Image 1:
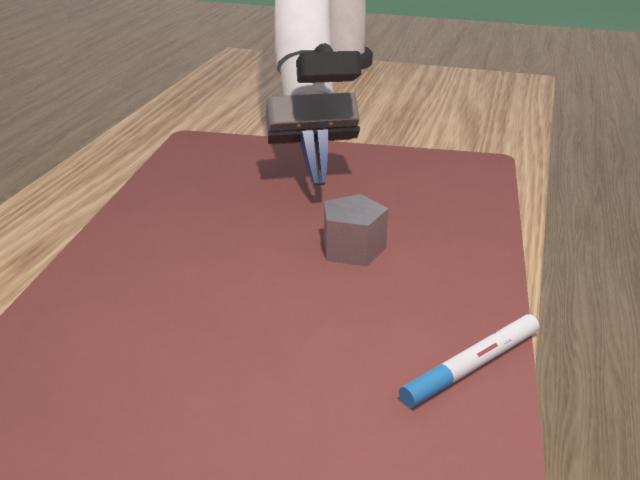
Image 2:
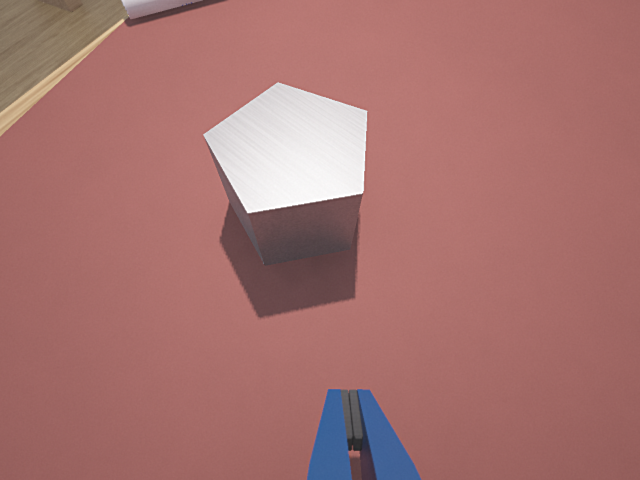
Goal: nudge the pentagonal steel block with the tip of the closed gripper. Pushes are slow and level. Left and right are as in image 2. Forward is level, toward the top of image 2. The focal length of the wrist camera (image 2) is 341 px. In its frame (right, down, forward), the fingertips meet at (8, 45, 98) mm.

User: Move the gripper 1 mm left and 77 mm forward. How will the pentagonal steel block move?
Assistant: It slides, and turns counterclockwise by about 20° (seen from above).
